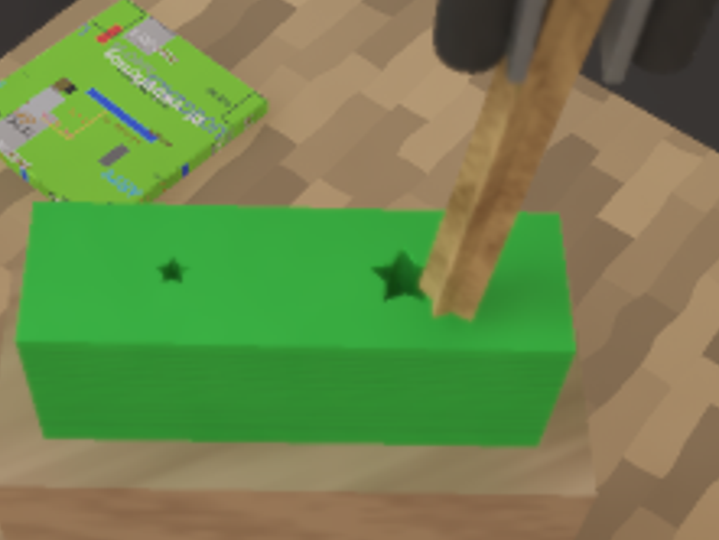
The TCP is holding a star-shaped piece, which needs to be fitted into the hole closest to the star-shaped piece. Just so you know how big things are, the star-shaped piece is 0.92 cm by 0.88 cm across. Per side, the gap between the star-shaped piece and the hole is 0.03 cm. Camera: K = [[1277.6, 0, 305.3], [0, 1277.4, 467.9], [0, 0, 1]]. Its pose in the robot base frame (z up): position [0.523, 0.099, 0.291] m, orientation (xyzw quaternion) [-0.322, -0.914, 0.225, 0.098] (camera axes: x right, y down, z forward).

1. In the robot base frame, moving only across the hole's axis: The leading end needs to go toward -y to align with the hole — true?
Yes

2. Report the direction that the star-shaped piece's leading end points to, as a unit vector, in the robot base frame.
[0.07, -0.07, -1.00]

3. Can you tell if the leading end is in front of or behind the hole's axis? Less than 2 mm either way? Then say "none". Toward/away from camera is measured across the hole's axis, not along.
In front

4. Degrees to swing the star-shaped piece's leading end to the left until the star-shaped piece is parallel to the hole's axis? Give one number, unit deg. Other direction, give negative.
-5.6

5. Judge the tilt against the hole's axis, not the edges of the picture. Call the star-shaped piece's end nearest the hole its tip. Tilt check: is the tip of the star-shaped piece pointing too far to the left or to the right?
left

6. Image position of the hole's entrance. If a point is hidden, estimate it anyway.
[404, 276]

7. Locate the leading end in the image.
[449, 299]

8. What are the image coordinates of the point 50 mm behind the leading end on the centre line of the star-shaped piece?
[553, 37]

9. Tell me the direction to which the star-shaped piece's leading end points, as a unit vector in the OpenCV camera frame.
[-0.13, 0.47, 0.87]

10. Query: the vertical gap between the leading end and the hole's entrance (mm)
2.1 mm

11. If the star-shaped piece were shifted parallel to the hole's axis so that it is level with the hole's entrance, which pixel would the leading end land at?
[447, 308]
